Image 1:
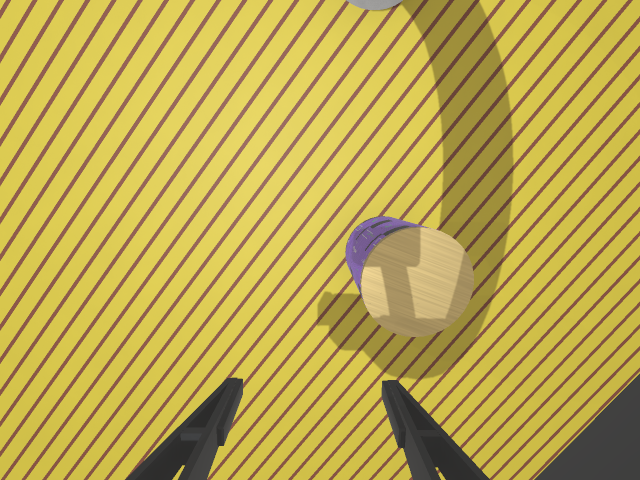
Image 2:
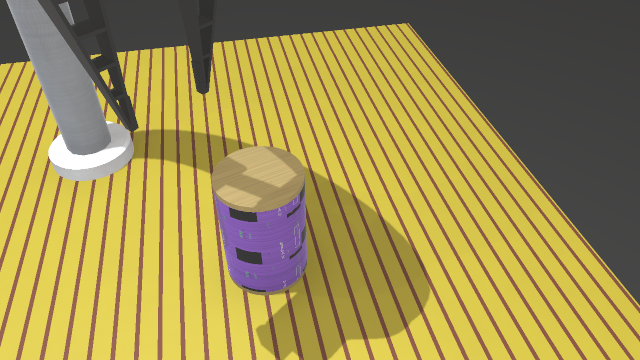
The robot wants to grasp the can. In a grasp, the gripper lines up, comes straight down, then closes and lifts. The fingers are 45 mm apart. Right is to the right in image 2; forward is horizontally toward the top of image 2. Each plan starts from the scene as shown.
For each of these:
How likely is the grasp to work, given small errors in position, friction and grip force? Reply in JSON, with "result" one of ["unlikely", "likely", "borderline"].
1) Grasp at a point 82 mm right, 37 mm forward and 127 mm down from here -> {"result": "unlikely"}
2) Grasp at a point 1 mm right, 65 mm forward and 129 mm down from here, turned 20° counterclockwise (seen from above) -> {"result": "unlikely"}
